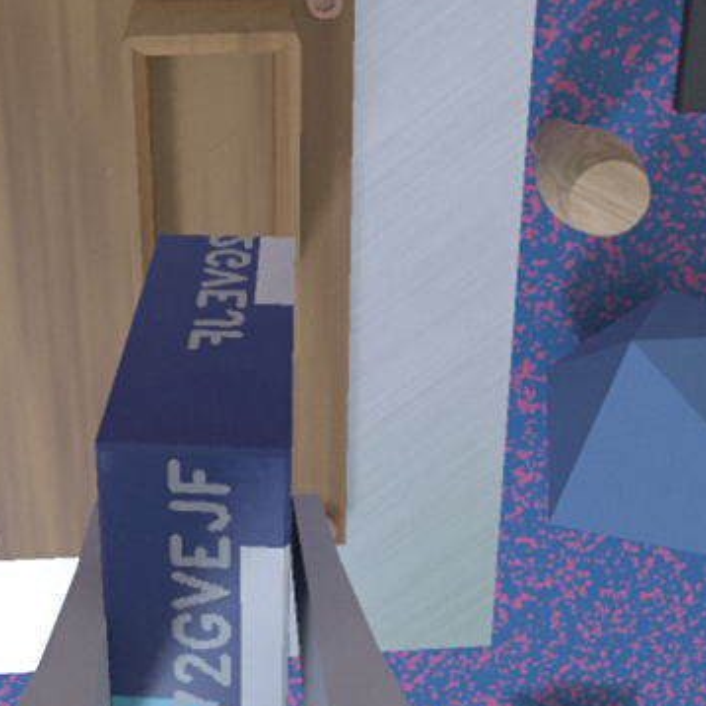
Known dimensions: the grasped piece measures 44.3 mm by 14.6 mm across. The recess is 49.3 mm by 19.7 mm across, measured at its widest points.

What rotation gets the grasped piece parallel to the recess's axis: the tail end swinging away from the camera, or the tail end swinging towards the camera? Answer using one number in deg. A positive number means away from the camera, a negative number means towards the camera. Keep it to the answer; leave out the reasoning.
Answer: 0

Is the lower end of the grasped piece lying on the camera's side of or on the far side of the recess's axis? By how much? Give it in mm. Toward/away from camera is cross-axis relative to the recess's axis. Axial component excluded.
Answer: 3.5 mm to the far side

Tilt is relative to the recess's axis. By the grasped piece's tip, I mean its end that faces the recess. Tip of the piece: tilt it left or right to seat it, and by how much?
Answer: Left by 6°

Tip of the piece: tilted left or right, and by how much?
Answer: Right by 6°

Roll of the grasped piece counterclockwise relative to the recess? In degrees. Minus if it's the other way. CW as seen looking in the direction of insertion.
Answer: -1
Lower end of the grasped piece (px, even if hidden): [228, 410]
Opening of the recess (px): [214, 207]
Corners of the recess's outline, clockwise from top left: [145, 59], [276, 55], [278, 342], [158, 347]
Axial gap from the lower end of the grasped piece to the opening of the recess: 45.2 mm
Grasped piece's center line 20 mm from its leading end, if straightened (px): [234, 547]
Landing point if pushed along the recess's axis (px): [219, 227]
